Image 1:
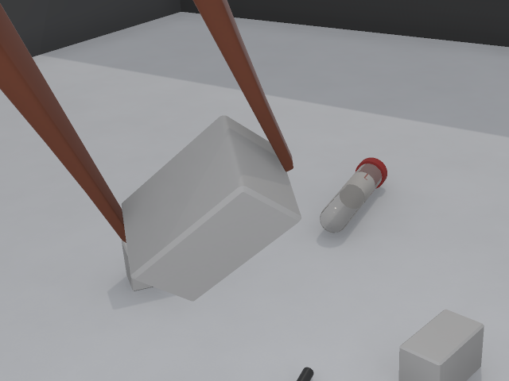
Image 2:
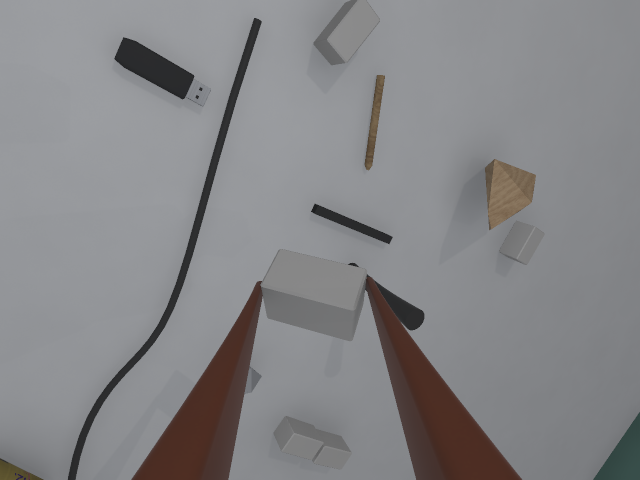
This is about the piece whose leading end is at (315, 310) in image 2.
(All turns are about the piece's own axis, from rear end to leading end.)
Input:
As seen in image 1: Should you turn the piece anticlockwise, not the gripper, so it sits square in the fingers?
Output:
No

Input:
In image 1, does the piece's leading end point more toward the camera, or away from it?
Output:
Toward

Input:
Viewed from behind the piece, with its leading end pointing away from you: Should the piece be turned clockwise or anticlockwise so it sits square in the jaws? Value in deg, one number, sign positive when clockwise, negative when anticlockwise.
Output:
-20
